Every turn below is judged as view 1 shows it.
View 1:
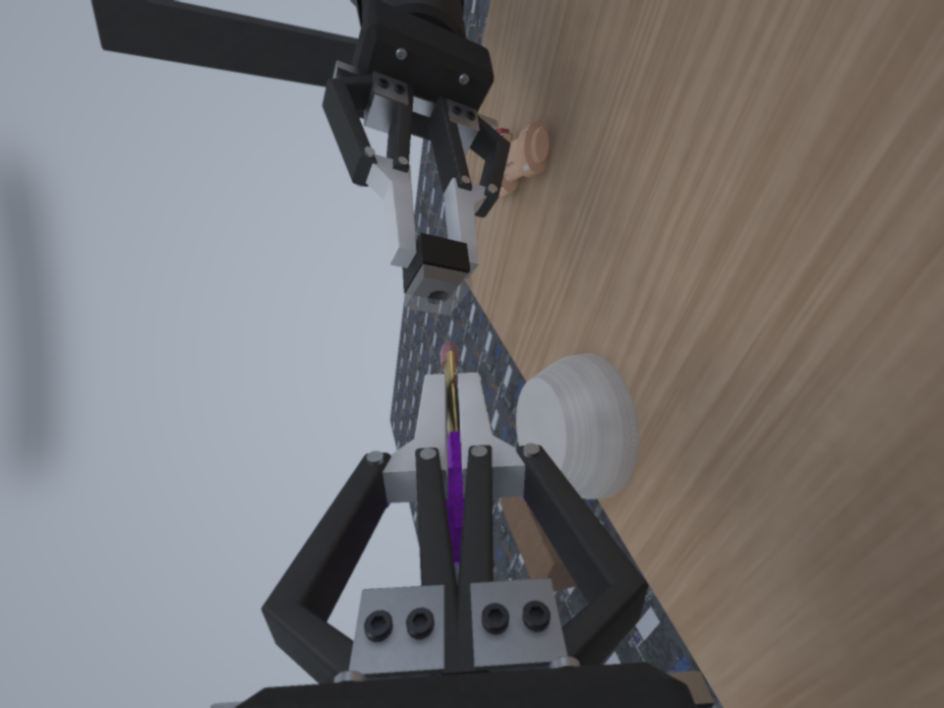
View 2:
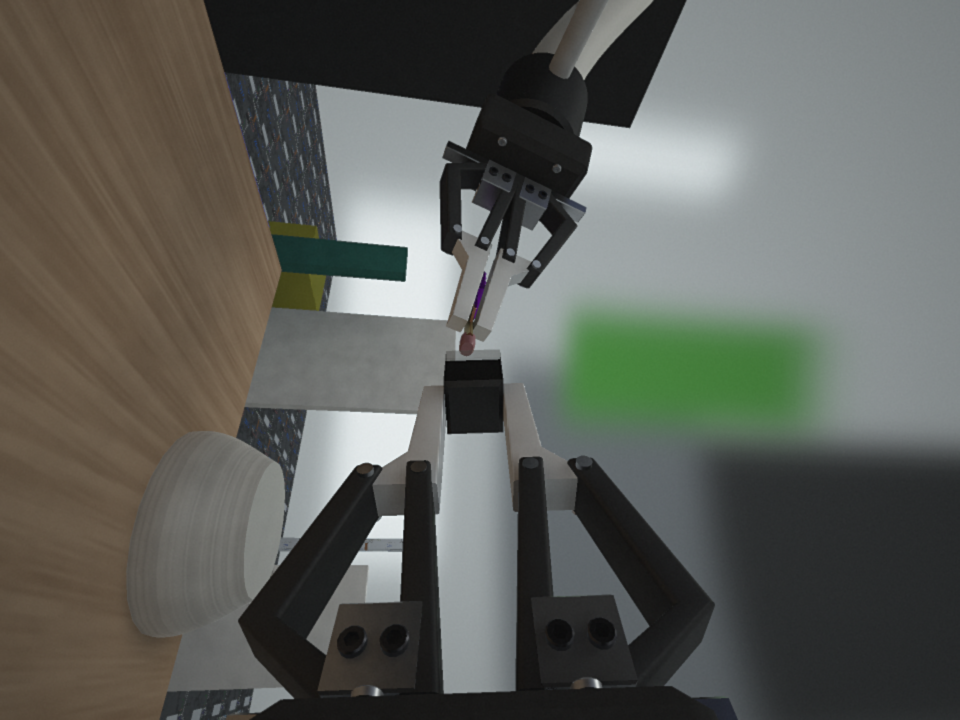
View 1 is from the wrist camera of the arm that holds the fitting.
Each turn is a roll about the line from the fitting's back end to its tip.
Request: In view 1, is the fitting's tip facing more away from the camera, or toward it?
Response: Away
